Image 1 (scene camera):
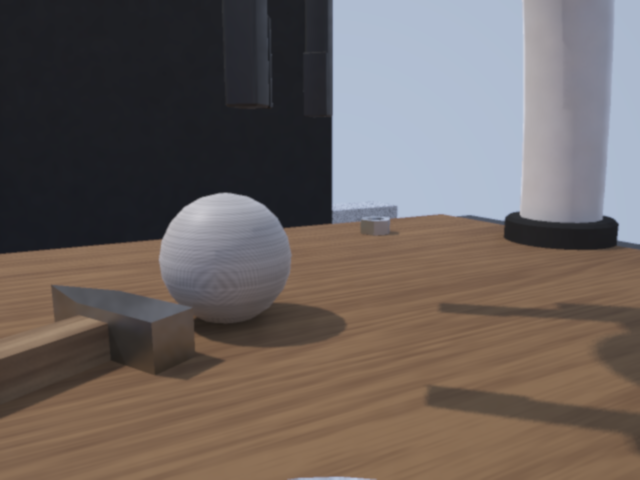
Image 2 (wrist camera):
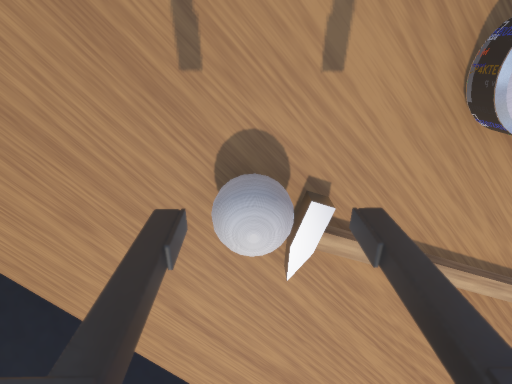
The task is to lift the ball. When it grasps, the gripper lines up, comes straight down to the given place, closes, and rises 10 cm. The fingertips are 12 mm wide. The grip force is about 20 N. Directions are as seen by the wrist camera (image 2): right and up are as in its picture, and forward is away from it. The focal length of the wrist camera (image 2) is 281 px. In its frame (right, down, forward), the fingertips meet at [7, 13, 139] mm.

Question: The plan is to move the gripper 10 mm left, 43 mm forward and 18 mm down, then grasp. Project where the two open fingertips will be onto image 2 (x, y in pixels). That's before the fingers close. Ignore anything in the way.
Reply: [187, 240] and [312, 239]

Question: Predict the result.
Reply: The fingers miss it, and close on air.

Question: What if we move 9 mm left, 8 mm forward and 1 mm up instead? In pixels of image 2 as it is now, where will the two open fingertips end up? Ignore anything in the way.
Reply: [173, 215] and [328, 214]

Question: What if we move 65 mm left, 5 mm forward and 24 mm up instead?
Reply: [60, 170] and [220, 170]

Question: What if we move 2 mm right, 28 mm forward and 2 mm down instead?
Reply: [201, 216] and [337, 215]

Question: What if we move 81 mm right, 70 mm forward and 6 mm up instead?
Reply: [320, 201] and [427, 200]

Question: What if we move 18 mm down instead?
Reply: [186, 255] and [350, 253]

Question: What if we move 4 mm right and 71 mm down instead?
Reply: [195, 362] and [359, 359]

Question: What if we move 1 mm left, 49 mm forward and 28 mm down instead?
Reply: [203, 253] and [324, 251]
